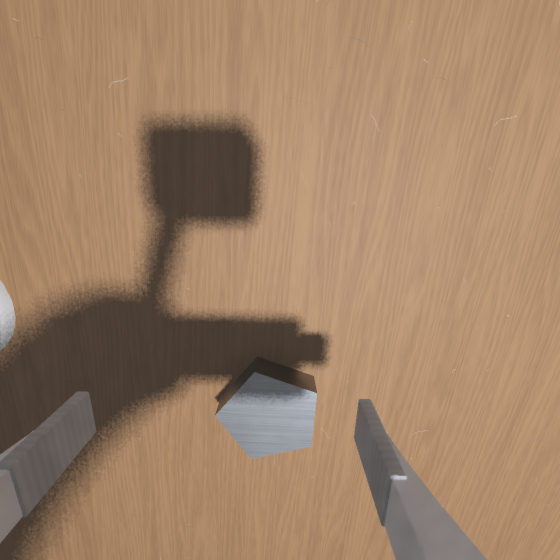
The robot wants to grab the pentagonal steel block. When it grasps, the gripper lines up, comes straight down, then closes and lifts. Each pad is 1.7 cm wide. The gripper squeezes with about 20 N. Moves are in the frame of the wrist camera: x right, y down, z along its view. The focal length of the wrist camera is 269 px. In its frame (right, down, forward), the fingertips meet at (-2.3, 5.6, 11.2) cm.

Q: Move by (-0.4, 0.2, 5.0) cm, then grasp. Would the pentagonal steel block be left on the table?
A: No
